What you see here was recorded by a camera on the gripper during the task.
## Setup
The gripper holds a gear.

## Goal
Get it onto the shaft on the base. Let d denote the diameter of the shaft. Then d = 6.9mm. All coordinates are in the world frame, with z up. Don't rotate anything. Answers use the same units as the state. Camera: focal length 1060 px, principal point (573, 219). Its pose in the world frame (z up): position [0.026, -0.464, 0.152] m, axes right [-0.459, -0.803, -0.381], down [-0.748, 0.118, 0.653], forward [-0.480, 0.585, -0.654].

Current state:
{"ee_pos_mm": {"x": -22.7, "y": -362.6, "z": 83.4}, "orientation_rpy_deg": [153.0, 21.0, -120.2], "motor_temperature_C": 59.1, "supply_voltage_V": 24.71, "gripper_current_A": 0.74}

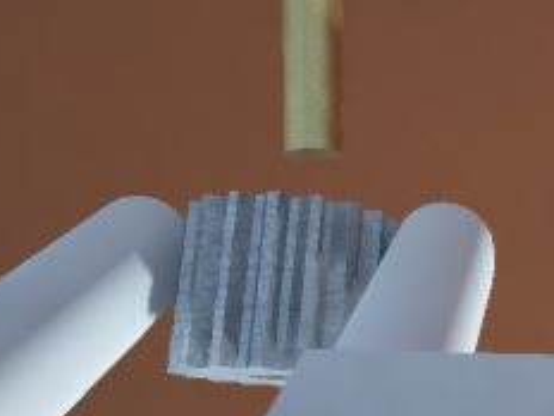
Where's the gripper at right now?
{"x": -22.7, "y": -362.6, "z": 83.4}
